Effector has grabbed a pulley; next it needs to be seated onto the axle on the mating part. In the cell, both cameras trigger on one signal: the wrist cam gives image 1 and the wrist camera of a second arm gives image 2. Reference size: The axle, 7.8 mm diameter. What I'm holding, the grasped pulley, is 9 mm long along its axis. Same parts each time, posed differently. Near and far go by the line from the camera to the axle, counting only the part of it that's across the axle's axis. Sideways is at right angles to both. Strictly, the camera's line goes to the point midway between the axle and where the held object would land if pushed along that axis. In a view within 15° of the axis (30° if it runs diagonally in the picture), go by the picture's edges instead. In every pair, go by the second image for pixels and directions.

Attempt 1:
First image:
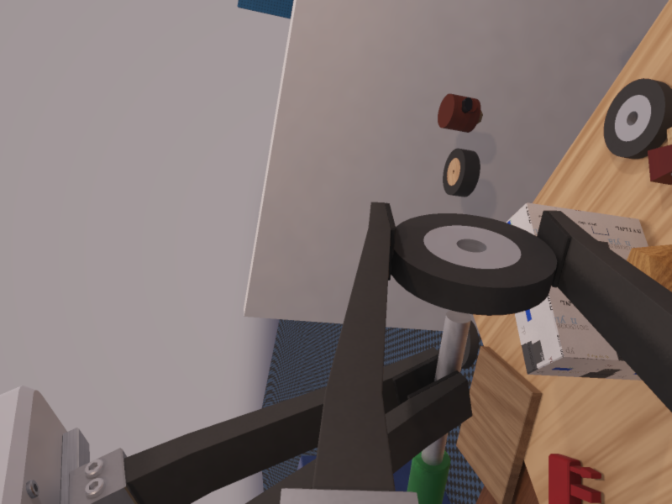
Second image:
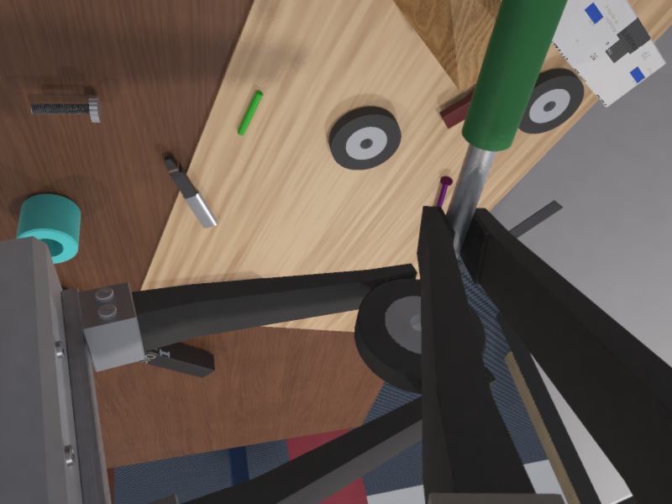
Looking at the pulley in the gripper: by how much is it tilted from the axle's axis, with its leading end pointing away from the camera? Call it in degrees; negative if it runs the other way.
0

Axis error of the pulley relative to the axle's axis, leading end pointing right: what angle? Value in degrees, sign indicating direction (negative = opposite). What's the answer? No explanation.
0

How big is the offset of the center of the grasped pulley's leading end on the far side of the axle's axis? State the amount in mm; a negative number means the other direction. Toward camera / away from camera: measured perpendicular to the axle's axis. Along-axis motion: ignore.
0.2
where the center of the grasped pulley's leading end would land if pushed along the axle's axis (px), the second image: (432, 294)

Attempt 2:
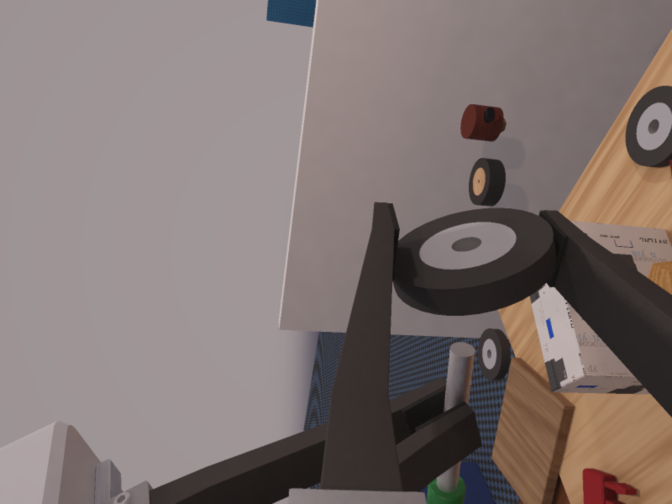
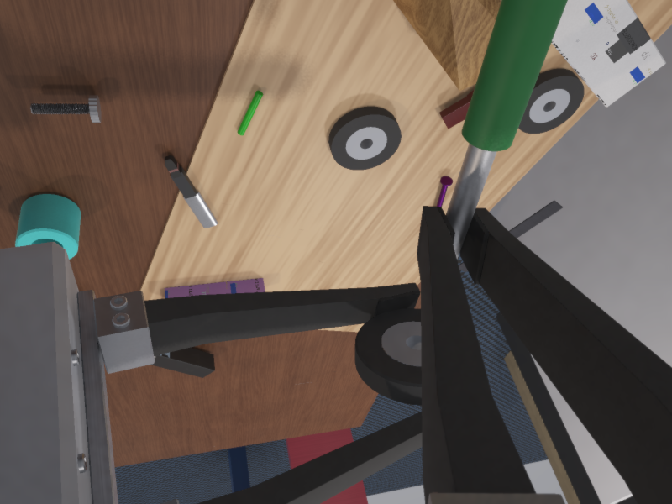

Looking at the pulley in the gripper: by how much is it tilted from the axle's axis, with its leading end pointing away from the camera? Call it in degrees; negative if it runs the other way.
11

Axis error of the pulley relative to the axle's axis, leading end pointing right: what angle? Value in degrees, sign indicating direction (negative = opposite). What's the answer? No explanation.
-12

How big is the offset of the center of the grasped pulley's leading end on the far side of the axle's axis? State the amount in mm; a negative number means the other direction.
1.6
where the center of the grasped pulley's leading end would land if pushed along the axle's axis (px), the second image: (434, 292)
